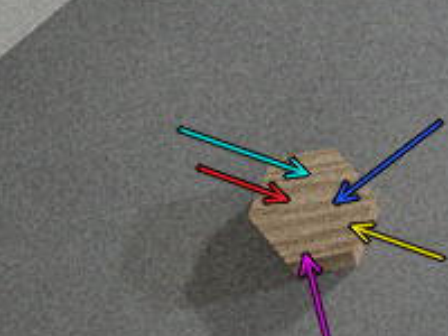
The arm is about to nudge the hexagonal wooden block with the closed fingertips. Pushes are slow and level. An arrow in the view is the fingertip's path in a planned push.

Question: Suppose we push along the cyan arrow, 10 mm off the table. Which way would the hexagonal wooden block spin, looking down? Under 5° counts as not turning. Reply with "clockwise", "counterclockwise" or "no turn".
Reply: clockwise
